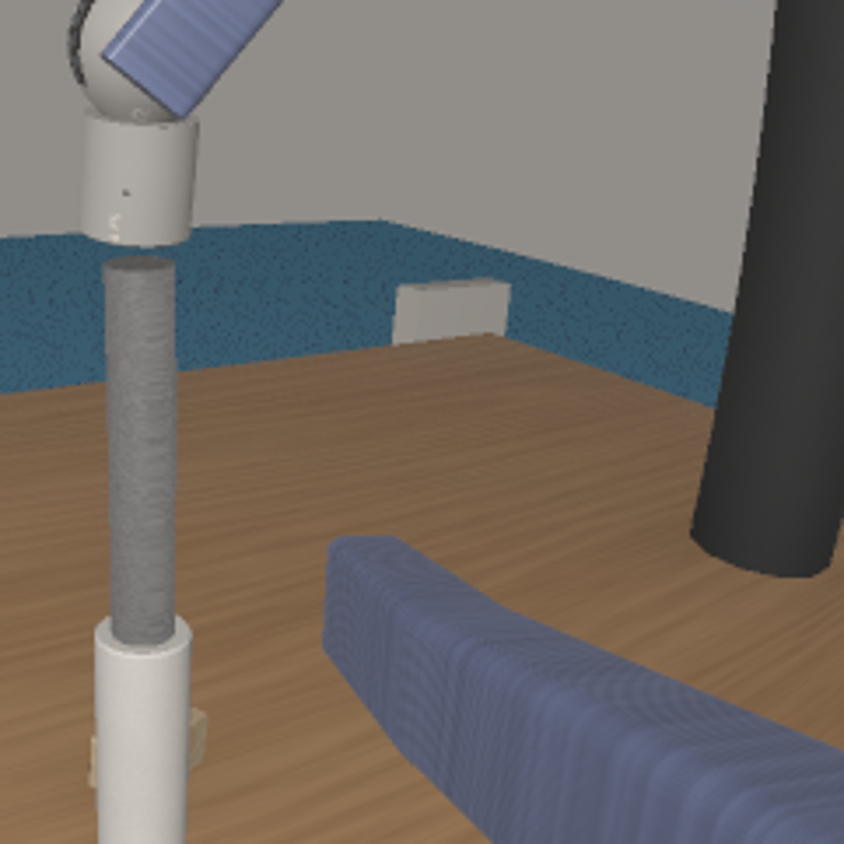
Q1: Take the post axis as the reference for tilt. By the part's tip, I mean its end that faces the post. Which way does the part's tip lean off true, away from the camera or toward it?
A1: Away
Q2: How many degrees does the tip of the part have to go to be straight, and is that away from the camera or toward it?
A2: 5.2°, toward the camera
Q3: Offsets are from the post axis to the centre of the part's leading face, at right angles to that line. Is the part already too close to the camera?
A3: No
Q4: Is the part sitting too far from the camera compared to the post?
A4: Yes
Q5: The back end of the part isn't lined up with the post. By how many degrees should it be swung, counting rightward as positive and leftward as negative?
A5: -5.0°
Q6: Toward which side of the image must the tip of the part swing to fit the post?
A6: Right
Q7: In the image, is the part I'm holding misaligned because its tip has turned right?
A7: No
